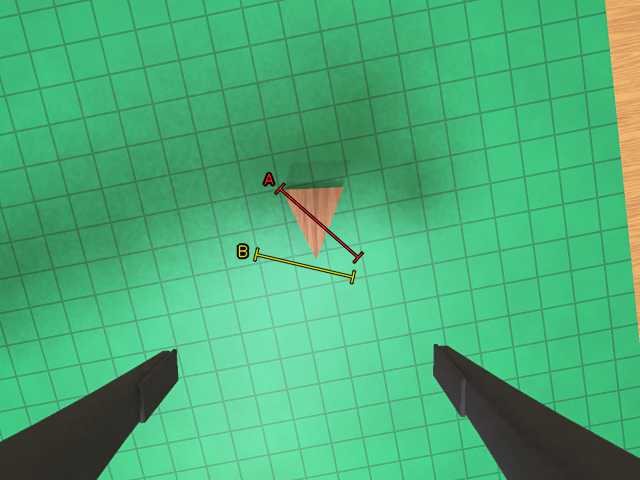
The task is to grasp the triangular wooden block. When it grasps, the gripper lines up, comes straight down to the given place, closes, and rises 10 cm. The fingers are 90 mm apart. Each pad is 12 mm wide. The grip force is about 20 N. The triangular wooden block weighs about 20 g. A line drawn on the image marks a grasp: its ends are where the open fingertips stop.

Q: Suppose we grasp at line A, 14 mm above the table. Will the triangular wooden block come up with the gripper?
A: Yes.
